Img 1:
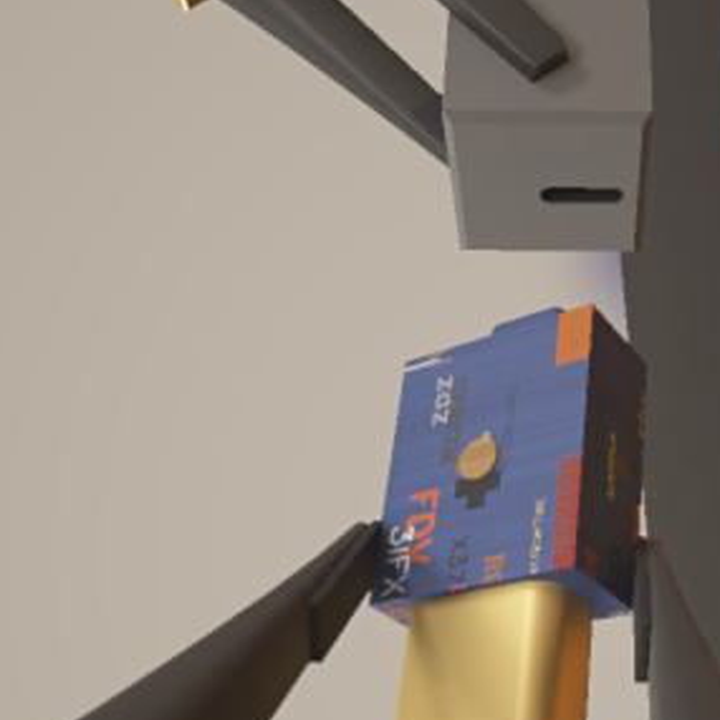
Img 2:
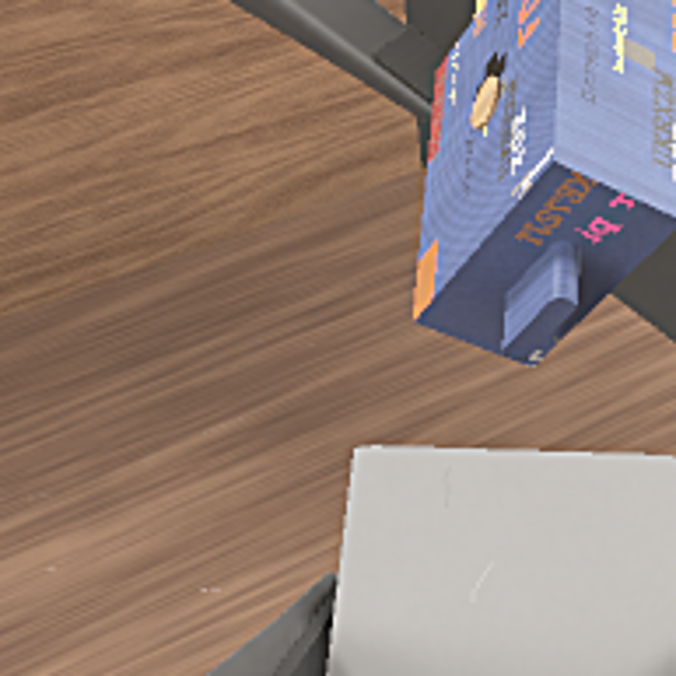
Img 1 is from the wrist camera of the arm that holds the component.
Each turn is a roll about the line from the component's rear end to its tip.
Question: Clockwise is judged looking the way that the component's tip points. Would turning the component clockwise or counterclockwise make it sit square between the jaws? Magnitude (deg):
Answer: 31 deg clockwise
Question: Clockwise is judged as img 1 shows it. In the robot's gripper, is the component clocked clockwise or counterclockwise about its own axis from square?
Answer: counterclockwise
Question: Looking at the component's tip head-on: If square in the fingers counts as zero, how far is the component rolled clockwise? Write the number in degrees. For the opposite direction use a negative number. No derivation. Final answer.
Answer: 31
